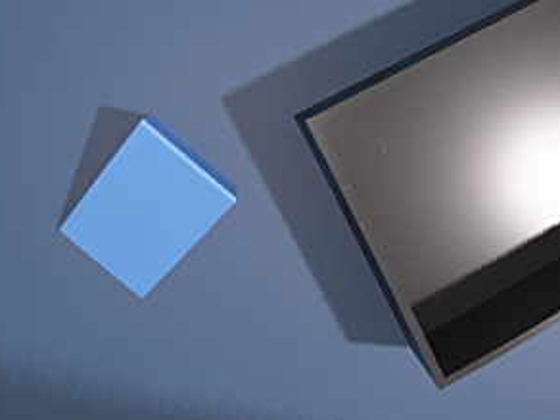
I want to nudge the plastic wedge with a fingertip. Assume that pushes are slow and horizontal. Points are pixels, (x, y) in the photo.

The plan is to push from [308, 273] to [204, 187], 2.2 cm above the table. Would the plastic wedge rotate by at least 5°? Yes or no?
Yes
